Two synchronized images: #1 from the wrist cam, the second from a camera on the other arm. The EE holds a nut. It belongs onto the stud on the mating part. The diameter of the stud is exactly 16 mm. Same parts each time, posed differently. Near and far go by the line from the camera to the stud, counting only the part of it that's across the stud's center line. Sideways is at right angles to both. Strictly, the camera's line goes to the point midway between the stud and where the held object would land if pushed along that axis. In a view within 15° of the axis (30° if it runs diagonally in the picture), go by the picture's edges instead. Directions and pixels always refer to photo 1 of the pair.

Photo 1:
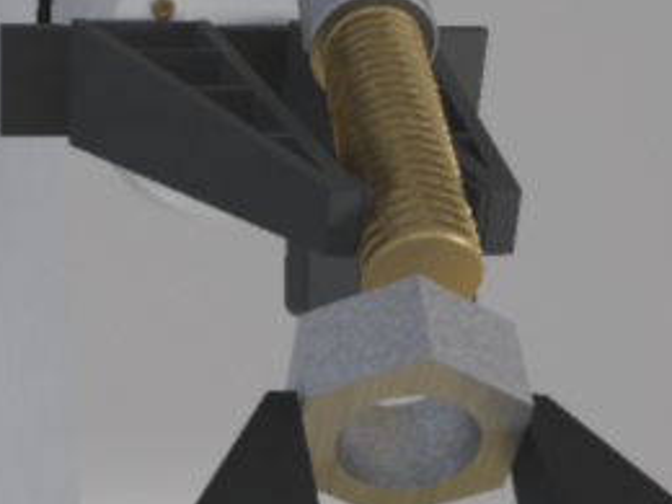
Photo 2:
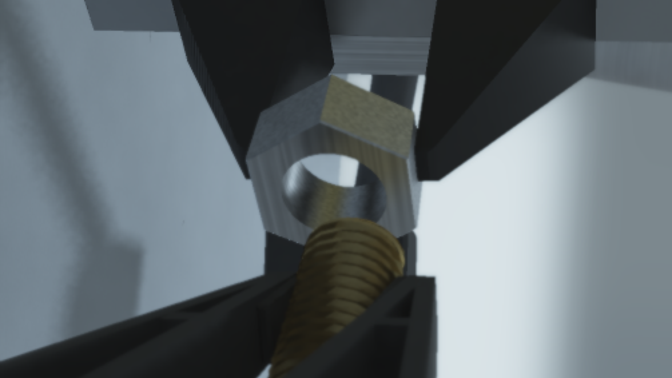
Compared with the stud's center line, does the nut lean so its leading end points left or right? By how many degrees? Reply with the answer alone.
right, 1.6°

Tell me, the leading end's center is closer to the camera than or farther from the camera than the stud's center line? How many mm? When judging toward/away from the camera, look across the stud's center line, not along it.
farther, 1.0 mm
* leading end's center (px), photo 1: [395, 359]
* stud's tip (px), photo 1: [423, 280]
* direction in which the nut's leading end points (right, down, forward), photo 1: [0.05, -0.74, 0.67]

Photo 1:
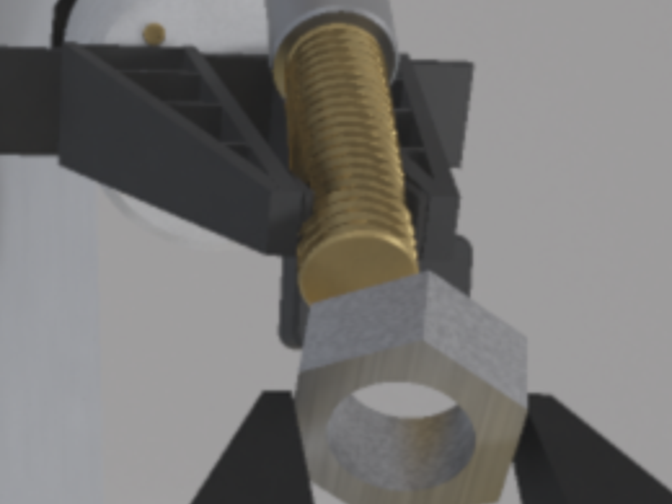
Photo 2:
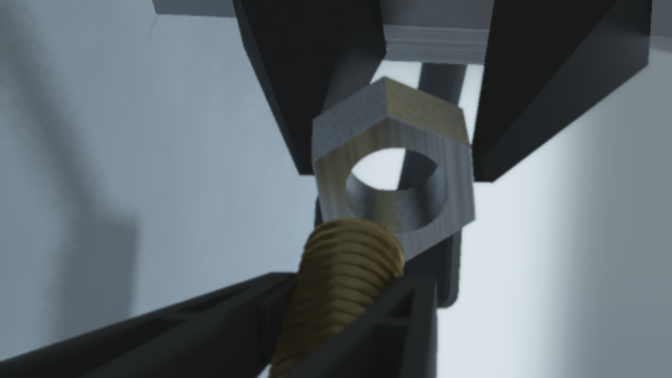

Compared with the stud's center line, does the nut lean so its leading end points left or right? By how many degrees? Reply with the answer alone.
right, 8.4°

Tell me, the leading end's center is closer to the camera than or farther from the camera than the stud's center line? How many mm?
farther, 3.0 mm
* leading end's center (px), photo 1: [407, 365]
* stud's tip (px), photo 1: [358, 280]
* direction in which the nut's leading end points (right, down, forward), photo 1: [0.24, -0.64, 0.73]

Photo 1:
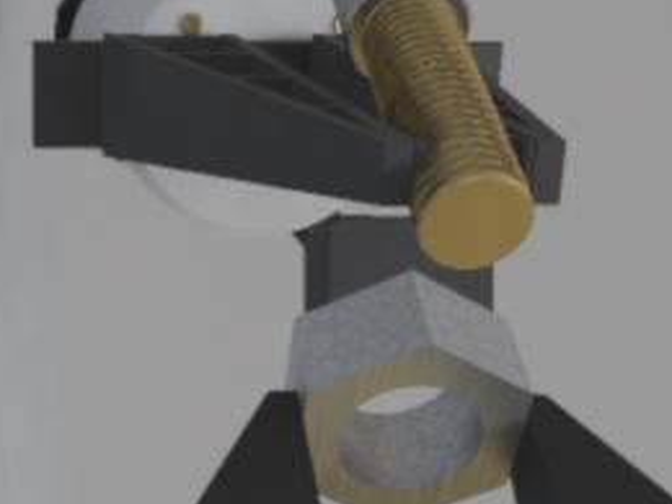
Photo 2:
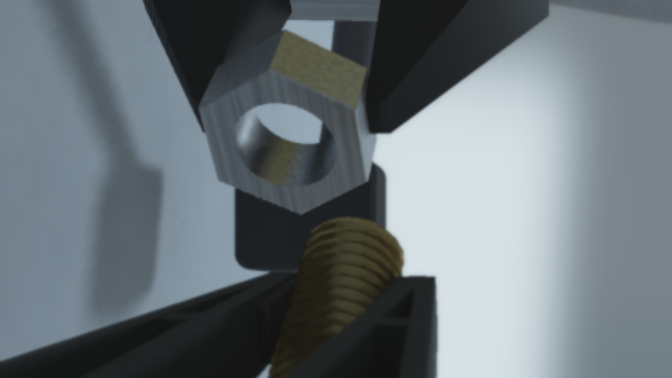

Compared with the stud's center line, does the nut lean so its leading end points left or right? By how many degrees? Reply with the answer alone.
0.0°
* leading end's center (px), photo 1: [390, 363]
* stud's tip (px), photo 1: [476, 224]
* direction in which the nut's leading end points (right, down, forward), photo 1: [0.02, -0.67, 0.74]

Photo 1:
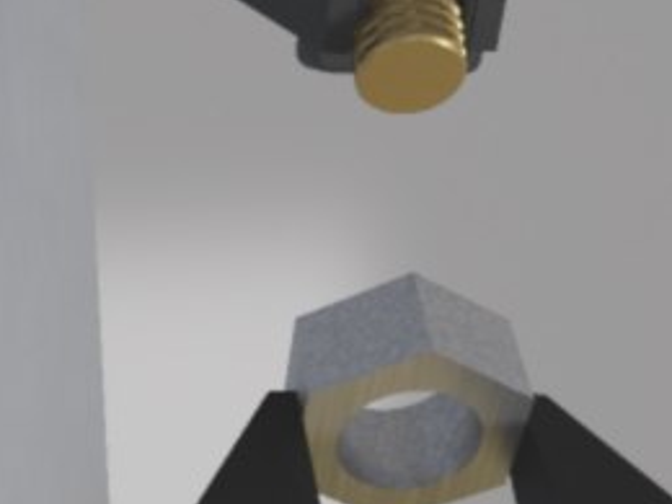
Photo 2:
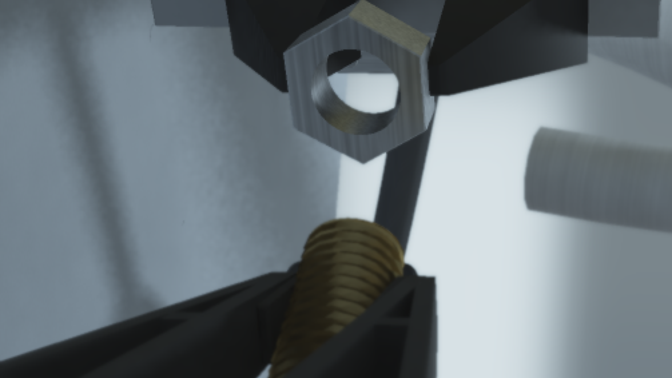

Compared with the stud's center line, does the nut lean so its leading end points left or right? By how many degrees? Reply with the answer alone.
left, 5.0°
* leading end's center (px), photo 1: [391, 361]
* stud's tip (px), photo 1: [410, 78]
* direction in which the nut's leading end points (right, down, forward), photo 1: [0.02, -0.71, 0.70]

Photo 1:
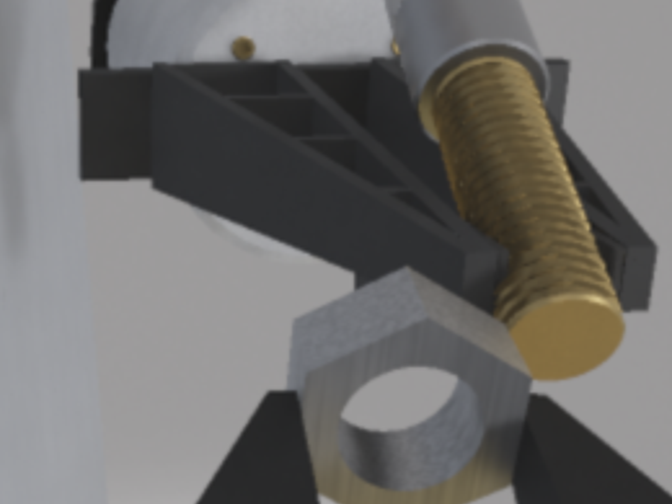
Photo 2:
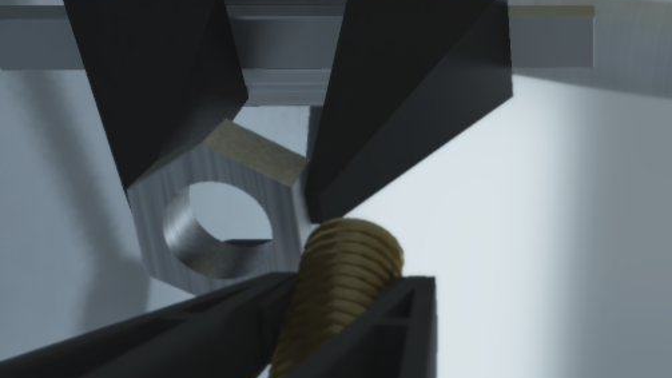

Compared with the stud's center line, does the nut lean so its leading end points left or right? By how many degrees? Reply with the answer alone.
left, 5.3°
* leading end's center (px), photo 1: [390, 373]
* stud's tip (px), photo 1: [562, 341]
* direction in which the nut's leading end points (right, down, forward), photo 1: [0.03, -0.50, 0.86]
